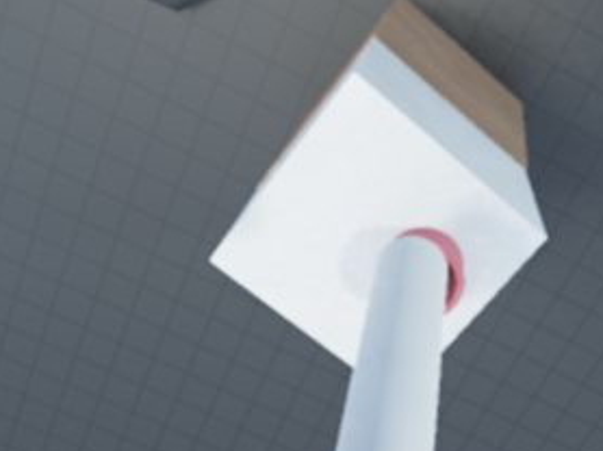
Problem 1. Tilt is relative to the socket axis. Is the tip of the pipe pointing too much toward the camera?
Yes

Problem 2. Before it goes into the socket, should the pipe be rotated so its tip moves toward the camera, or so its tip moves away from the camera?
It should be rotated so its tip moves away from the camera.

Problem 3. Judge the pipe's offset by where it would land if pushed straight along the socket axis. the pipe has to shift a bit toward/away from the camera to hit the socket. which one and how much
away, 9.6 mm

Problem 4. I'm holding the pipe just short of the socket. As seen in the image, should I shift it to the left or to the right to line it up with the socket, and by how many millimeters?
To the right, 1.7 mm

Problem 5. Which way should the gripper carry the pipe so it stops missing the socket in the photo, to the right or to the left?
It should carry it to the right.

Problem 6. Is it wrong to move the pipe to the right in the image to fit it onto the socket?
No

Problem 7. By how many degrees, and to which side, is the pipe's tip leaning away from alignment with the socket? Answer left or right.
1.7 degrees, right

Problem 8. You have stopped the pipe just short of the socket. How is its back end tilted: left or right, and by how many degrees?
Left, 1.7°
